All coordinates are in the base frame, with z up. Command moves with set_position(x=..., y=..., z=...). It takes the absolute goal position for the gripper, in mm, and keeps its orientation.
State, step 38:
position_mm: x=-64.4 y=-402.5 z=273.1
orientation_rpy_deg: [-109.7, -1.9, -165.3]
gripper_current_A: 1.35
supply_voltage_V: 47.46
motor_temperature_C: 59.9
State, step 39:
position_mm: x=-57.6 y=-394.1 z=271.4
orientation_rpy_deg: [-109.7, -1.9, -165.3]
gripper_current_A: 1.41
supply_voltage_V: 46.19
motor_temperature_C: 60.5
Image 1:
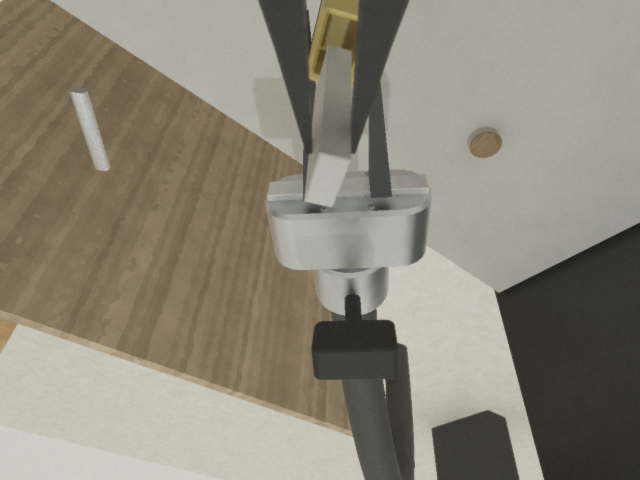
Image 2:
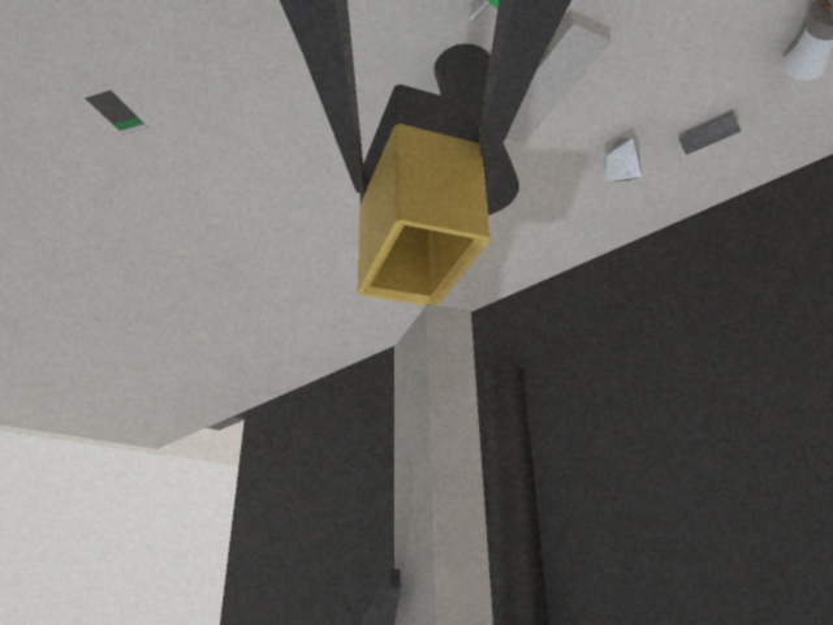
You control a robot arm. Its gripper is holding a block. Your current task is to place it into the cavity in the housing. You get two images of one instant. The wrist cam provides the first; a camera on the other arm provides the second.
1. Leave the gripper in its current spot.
set_position(x=-57.6, y=-394.1, z=271.4)
